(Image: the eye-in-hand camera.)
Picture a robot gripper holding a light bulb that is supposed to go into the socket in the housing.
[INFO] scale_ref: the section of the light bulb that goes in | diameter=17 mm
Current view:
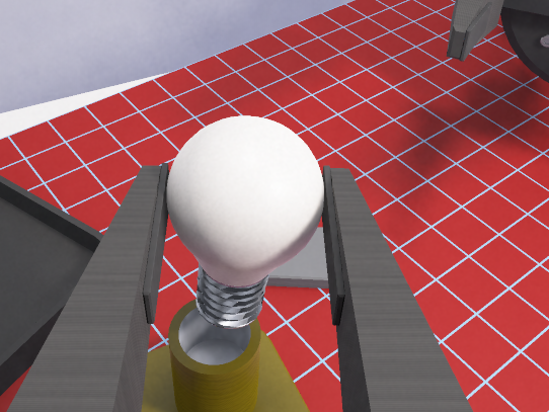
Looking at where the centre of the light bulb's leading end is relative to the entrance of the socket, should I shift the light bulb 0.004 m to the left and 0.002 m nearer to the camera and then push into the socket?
Not yet. Tilt the light bulb's back end 5° to the left, pivoting on its lower end. Then make that move, and push it straight in.
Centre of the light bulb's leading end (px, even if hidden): (228, 302)
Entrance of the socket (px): (214, 332)
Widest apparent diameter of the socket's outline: 72 px
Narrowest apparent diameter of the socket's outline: 62 px
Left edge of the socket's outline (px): (178, 333)
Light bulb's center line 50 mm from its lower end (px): (252, 148)
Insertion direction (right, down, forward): [-0.03, 0.73, 0.68]
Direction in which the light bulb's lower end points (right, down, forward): [-0.12, 0.75, 0.65]
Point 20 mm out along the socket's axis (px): (213, 284)
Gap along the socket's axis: 0.010 m
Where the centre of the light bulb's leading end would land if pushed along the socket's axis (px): (228, 324)
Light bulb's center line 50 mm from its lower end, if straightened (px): (228, 152)
